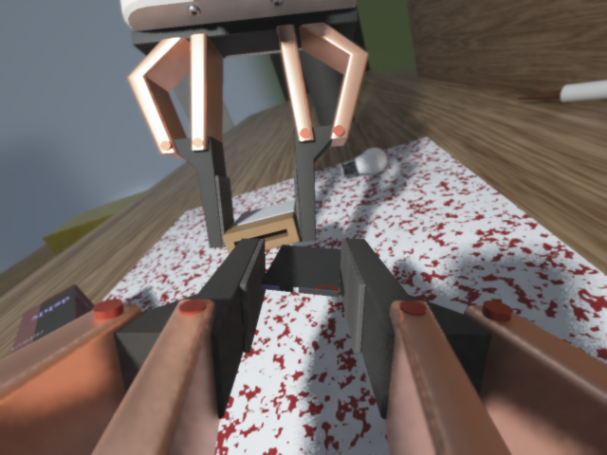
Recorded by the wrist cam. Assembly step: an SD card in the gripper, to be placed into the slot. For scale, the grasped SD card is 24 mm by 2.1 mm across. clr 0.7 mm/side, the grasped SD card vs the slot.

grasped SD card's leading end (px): (311, 249)
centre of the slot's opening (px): (261, 239)
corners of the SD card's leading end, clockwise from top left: (282, 244), (341, 249), (341, 254), (282, 249)
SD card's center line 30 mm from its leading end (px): (299, 287)
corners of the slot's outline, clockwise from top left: (233, 242), (286, 228), (288, 235), (235, 249)
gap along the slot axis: 17 mm
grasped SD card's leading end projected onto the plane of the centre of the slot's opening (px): (310, 235)
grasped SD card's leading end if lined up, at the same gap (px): (255, 252)
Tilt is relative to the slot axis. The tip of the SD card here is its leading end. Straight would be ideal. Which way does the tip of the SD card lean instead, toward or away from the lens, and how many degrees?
Toward the lens, 4°
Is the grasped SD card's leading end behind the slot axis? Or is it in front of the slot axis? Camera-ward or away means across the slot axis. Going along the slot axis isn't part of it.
in front
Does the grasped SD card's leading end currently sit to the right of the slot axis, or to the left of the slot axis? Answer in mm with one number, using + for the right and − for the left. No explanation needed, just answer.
22
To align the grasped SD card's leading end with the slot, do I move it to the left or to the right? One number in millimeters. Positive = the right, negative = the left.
-22
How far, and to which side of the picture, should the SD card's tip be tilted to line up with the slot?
8° to the left
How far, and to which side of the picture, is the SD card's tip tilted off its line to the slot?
8° to the right
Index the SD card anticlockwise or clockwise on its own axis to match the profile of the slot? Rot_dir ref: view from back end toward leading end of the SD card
anticlockwise
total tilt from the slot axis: 9°
